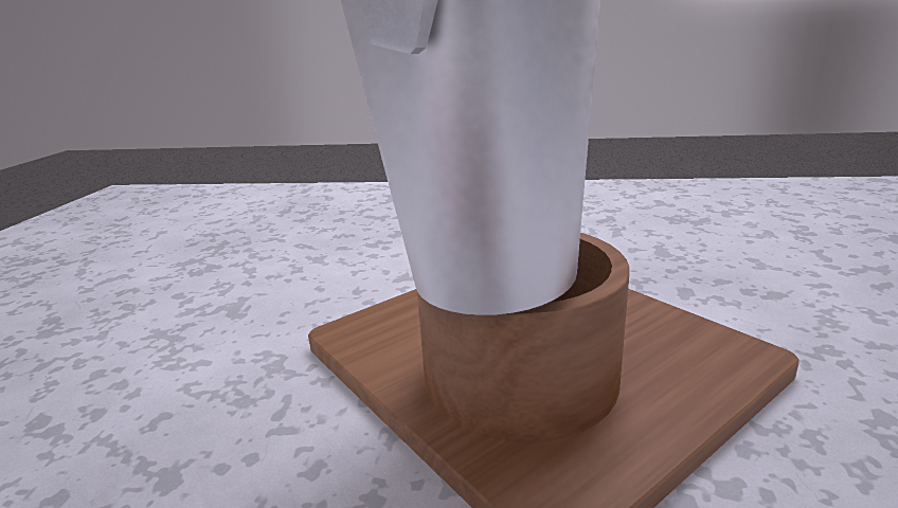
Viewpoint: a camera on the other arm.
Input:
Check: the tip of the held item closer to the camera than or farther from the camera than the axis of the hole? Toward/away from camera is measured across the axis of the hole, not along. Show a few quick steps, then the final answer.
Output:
Leading end at (494, 273), hole at (519, 261)
Gap along the axis ≈ 2.8 mm
Pushed straight in, it lands at (494, 280)
Its miss has a component of 18.7 px closer to the camera
Scale that way ≈ 1.22 px/mm
Offset = 18.7 / 1.22 = 15.3 mm
Answer: Closer
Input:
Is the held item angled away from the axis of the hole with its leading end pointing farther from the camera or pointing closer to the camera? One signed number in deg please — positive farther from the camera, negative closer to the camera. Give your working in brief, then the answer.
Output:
Leading end at (494, 273)
50 mm back along its center line: (481, 123)
If it were straight, that would be at (491, 122)
The difference has a component of 0.7 px closer to the camera
At about 0.62 px/mm, that's 0.7 / 0.62 = 1.1 mm
Its upper end leans asin(1.1 / 50) = 1° that way, so its leading end points farther from the camera
Answer: 1
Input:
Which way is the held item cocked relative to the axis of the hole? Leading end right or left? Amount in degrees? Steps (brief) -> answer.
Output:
Leading end at (494, 273)
50 mm back along its center line: (481, 123)
If it were straight, that would be at (491, 122)
The difference has a component of 9.6 px left
At about 3.35 px/mm, that's 9.6 / 3.35 = 2.9 mm
Its upper end leans asin(2.9 / 50) = 3° that way, so its leading end points right
Answer: Right, 3°
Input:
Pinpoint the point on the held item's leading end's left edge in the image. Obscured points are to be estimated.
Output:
(416, 277)
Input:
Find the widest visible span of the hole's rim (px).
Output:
180 px
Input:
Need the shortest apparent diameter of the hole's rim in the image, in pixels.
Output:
74 px
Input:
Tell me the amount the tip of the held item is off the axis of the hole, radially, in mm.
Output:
17.7 mm
